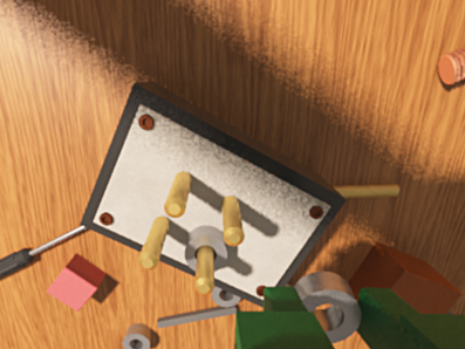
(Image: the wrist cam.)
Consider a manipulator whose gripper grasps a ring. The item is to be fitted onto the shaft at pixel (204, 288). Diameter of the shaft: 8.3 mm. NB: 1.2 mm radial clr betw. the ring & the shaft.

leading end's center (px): (320, 297)
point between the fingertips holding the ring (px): (323, 306)
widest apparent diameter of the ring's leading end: 60 px
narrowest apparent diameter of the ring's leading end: 50 px
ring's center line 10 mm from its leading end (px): (325, 312)
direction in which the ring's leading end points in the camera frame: [0.12, -0.41, 0.91]
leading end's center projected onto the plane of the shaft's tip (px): (309, 273)
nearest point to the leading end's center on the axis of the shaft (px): (203, 312)
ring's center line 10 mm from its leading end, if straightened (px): (328, 313)

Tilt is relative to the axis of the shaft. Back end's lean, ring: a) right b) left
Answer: b

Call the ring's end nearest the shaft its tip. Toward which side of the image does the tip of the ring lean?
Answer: Right

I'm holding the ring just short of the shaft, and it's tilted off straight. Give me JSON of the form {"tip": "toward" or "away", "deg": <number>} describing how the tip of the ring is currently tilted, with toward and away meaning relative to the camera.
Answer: {"tip": "away", "deg": 3.6}

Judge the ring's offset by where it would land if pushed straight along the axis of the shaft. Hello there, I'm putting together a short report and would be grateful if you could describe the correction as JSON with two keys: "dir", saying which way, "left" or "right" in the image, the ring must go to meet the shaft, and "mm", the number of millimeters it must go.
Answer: {"dir": "left", "mm": 43.2}
